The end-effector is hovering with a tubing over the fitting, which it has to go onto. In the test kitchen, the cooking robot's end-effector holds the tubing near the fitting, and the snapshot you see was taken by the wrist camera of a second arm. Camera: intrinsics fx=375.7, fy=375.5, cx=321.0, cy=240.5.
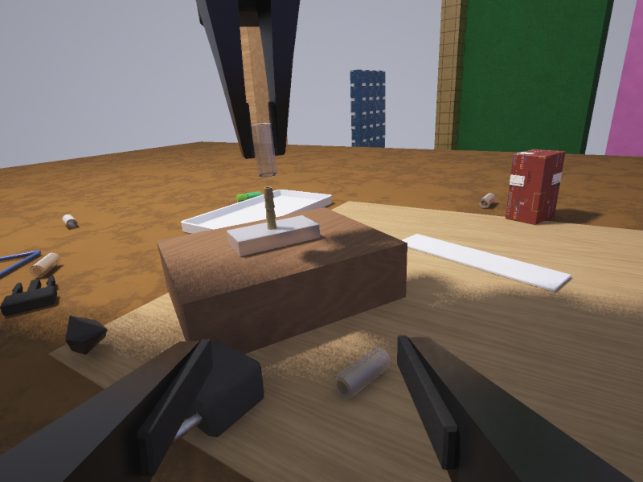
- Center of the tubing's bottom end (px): (267, 174)
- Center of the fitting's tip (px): (267, 187)
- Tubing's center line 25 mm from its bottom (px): (261, 132)
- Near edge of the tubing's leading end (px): (268, 177)
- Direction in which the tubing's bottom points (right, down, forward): [0.08, 0.91, 0.41]
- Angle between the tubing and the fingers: 4°
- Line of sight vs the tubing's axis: 77°
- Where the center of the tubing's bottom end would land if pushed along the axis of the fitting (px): (269, 192)
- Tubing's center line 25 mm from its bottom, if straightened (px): (263, 131)
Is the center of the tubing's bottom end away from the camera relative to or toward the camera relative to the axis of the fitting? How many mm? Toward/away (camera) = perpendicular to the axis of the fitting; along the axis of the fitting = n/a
Can't tell exactly from this view: somewhere between 23.0 mm toward and 9.0 mm toward. I'd look again from closer, or from another side.
